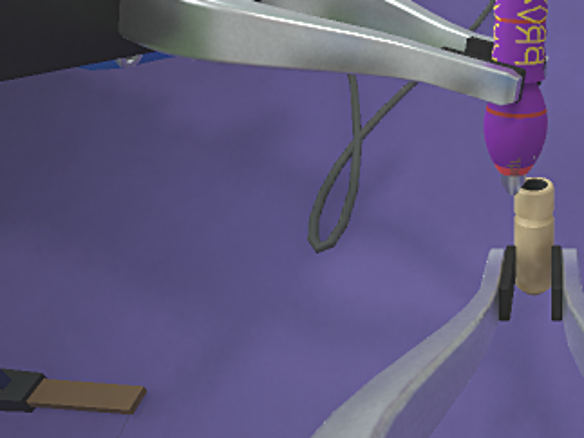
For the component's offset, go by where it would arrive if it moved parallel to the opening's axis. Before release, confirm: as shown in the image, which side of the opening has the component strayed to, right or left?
Left
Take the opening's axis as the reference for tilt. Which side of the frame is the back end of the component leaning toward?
Right
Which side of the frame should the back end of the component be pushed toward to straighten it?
Left
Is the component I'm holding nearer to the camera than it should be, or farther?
It's nearer than it should be.
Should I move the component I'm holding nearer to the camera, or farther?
I should move it farther.
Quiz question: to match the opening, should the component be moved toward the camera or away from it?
Away from it
